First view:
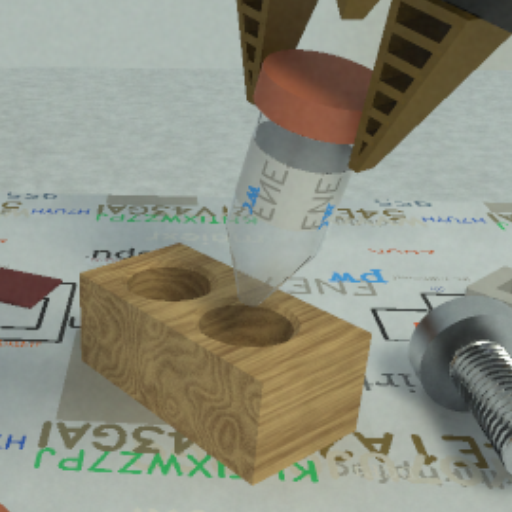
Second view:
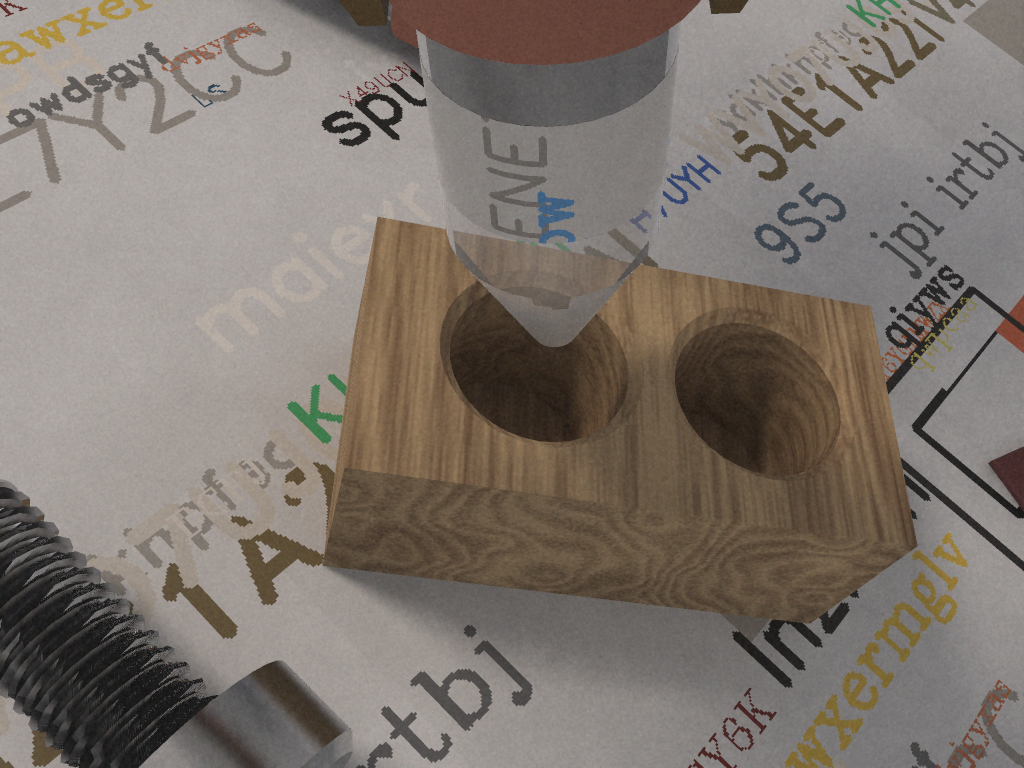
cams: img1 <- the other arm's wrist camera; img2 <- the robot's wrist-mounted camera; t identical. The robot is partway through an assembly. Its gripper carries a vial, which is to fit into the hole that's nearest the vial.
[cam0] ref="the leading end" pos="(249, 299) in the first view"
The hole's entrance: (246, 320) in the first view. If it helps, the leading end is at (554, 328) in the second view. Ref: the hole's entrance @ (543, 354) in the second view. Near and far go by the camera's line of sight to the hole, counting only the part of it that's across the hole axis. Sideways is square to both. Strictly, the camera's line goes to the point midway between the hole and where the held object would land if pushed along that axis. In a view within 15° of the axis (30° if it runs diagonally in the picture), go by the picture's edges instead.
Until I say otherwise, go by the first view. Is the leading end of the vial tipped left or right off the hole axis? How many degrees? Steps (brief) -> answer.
Leading end at (249, 299)
50 mm back along its center line: (299, 161)
If it were straight, that would be at (262, 143)
The difference has a component of 37.1 px right
At about 3.63 px/mm, that's 37.1 / 3.63 = 10.2 mm
Its back end leans asin(10.2 / 50) = 12° that way, so its leading end points left
Answer: left, 12°
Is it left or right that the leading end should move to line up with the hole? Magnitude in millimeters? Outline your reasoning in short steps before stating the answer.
Leading end at (249, 299), hole at (246, 320)
Gap along the axis ≈ 7.7 mm
Pushed straight in, it lands at (247, 320)
Its miss has a component of 1.4 px right
Scale that way ≈ 3.18 px/mm
Offset = 1.4 / 3.18 = 0.4 mm
Answer: left, 0.4 mm
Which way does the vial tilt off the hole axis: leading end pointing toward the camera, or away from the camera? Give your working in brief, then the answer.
If it were straight, the vial would be seen about 64° from end-on
It's seen about 53° from end-on
Its back end leans 64 - 53 = 11° toward the camera, so its leading end points away from the camera
Answer: away
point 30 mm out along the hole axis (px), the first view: (253, 233)
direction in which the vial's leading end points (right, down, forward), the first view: [-0.15, 0.75, 0.65]
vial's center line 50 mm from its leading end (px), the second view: (549, 71)
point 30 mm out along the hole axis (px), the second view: (600, 235)
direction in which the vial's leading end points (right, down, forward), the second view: [0.04, 0.54, 0.84]
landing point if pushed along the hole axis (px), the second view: (541, 355)
